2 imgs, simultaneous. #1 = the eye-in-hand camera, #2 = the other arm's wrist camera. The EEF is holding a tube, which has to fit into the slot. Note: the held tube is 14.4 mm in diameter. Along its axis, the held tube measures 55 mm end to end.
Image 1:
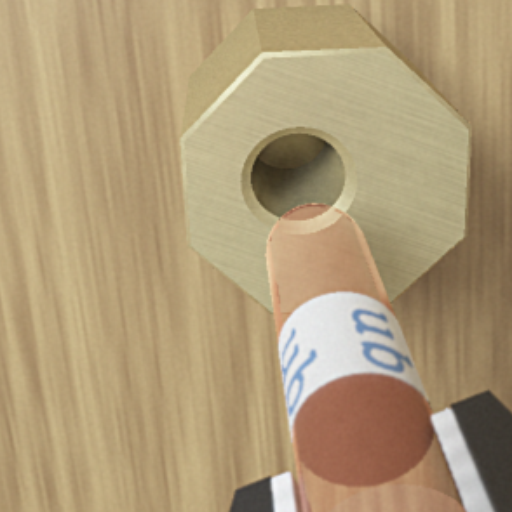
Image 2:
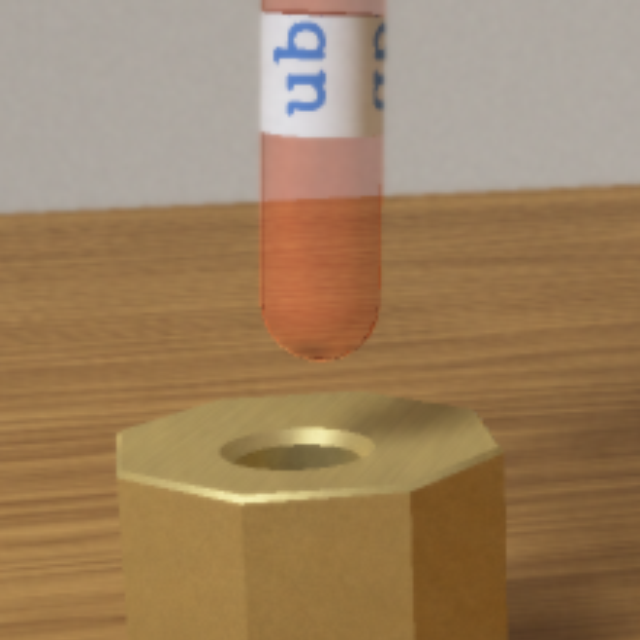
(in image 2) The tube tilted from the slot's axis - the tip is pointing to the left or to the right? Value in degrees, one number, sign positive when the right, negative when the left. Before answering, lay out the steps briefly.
Tip at (319, 359)
30 mm back along its center line: (322, 110)
If it were straight, that would be at (310, 110)
The difference has a component of 12.3 px to the right
At about 8.51 px/mm, that's 12.3 / 8.51 = 1.4 mm
Its rear end leans asin(1.4 / 30) = 3° that way, so its tip points to the left
Final answer: -3
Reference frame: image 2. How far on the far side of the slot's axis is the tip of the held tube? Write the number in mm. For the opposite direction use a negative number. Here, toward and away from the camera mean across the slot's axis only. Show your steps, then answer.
Image 2: tip at (319, 359), slot at (297, 448)
Image 1: tip at (310, 229), slot at (299, 181)
Let g be the gap along the axis, d the offset away from image 2's camera, and s the offset to the right in image 2
s ≈ 3.2 mm
In image 2 it looks 10.7 mm out along the axis: 0.96 g + 0.27 d = 10.7
In image 1 it looks 0.0 mm across the axis (right is positive): 0.96 d - 0.28 s = 0.0
Solving: g = 10.9 mm, d = 0.9 mm
Final answer: +0.9
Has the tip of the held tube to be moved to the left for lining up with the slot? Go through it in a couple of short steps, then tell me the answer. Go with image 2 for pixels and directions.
Tip at (319, 359), slot at (297, 448)
Gap along the axis ≈ 10.9 mm
Pushed straight in, it lands at (323, 445)
Its miss has a component of 25.9 px to the right
Scale that way ≈ 8.19 px/mm
Offset = 25.9 / 8.19 = 3.2 mm
Final answer: Yes
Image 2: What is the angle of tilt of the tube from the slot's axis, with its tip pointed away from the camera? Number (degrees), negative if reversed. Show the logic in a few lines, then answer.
If it were straight, the tube would be seen about 77° from end-on
It's seen about 78° from end-on
Its rear end leans 78 - 77 = 1° further from the camera, so its tip points nearer to the camera
Final answer: -1
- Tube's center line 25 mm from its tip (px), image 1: (337, 332)
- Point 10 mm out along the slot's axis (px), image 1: (305, 207)
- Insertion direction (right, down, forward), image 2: [0.01, 0.96, 0.26]
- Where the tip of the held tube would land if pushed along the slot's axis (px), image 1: (303, 199)
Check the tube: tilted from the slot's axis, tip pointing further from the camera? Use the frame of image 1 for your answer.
No
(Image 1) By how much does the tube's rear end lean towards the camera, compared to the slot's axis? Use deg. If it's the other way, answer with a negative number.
-3
